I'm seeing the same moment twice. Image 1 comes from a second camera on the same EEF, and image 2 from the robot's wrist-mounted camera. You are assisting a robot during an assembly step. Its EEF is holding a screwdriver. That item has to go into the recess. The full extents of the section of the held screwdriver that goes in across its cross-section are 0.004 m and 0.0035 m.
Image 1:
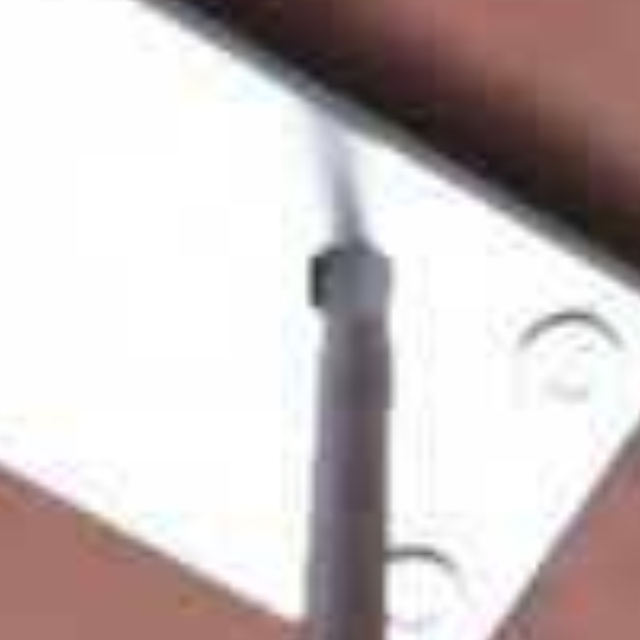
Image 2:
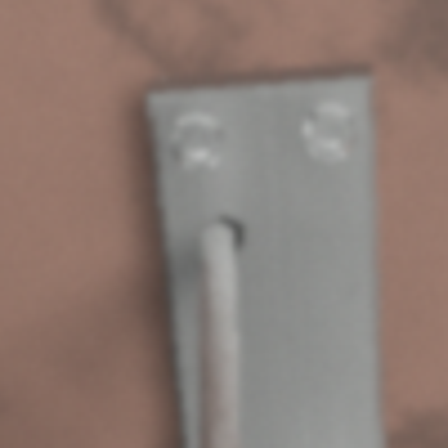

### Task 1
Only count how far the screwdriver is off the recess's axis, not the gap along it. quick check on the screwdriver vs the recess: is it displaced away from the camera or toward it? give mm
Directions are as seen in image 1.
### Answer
toward the camera, 1 mm
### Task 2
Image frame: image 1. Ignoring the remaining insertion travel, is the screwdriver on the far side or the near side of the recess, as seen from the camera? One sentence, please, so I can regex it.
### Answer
It is on the near side.
